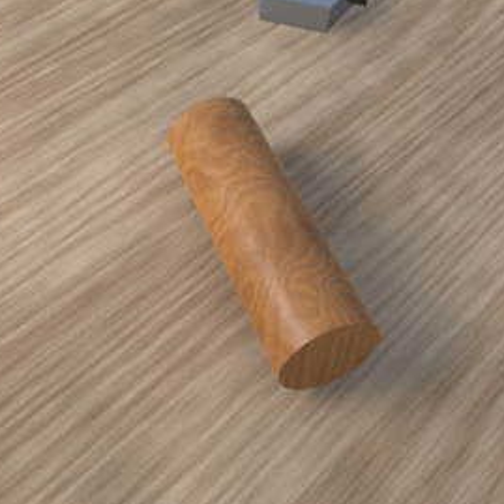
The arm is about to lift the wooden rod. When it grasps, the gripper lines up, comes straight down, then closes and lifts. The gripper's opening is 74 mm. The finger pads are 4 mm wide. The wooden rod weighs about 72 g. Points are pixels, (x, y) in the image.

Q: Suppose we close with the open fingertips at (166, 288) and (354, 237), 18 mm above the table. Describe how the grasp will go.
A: It's held firmly, and lifts cleanly.
